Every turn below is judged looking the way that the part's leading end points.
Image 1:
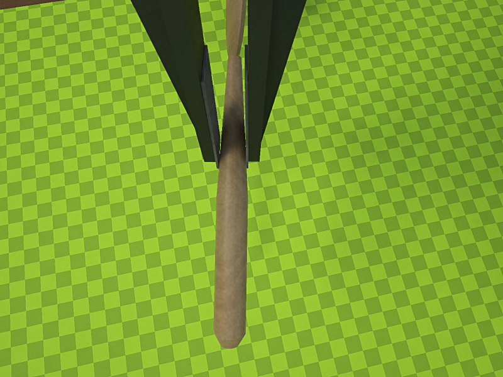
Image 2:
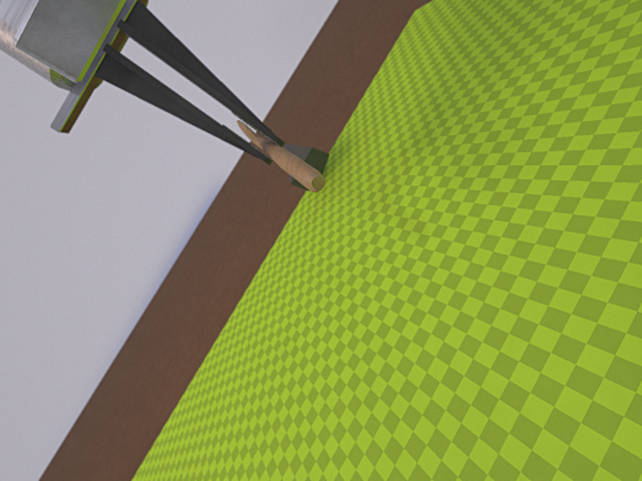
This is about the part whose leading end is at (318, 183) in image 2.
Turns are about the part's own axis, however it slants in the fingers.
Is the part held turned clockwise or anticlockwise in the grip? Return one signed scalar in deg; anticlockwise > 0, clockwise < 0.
12

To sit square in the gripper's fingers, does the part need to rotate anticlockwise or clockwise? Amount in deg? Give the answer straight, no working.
Clockwise, 12 degrees
